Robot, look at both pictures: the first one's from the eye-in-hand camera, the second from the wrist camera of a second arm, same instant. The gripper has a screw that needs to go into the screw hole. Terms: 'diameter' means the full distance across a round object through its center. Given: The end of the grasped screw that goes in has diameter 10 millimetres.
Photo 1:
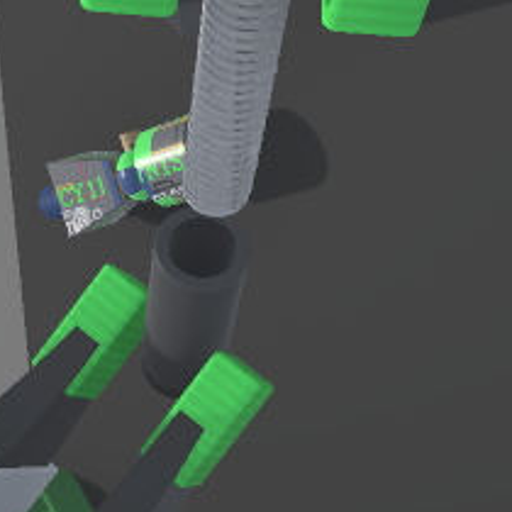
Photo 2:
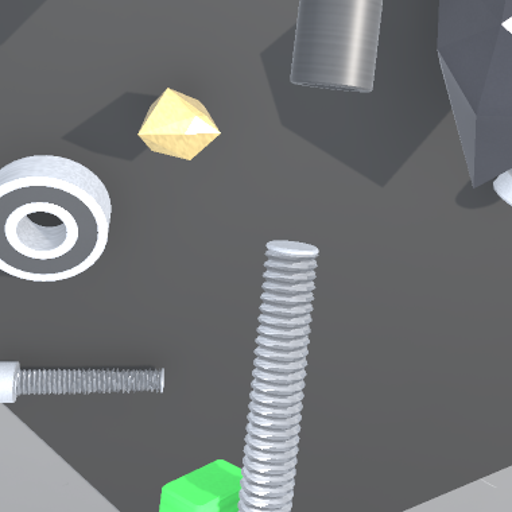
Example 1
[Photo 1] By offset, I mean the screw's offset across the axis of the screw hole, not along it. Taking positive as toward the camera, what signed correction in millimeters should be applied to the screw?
-7.1 mm
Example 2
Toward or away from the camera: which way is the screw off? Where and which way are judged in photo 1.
Toward the camera
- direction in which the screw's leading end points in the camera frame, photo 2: [0.11, -0.99, 0.03]
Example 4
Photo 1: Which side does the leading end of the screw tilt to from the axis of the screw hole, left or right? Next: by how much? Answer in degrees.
1° right
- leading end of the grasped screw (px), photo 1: (215, 188)
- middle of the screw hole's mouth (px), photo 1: (202, 247)
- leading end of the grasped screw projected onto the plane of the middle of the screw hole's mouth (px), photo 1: (197, 285)
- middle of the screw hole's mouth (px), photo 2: (330, 87)
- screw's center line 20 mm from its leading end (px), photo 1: (229, 105)
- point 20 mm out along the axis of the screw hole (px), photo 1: (213, 182)
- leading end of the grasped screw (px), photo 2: (292, 245)
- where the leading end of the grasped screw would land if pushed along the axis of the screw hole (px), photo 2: (311, 83)
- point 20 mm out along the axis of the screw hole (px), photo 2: (318, 191)
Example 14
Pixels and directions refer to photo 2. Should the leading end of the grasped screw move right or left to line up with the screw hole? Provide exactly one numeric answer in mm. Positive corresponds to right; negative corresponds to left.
+3.6
